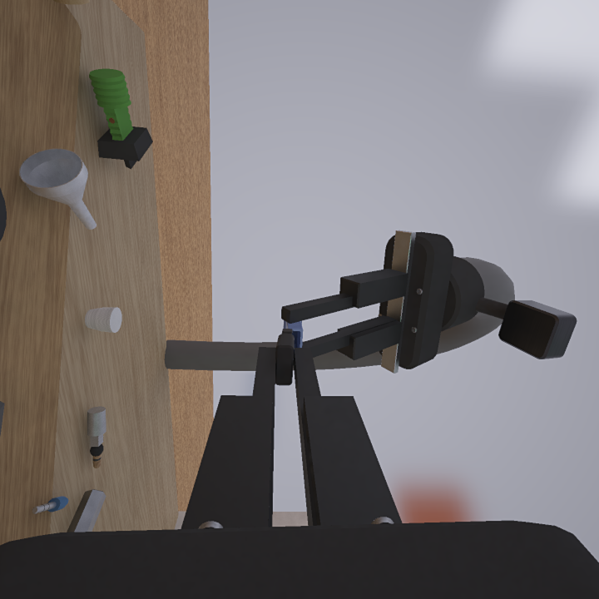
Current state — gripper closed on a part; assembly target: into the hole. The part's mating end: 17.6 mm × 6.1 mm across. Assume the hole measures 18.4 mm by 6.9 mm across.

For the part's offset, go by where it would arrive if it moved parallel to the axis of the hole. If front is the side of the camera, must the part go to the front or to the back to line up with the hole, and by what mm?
To the back, 4 mm.
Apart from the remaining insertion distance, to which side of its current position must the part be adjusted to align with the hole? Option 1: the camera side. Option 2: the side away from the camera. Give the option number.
2
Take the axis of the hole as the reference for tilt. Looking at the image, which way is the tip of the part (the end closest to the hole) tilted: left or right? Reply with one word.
right
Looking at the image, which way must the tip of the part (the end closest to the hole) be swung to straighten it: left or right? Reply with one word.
left
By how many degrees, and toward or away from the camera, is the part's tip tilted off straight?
8 degrees, away from the camera.
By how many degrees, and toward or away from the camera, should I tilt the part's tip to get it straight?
8 degrees, toward the camera.
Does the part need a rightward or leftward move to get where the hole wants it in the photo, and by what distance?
Rightward, 4 mm
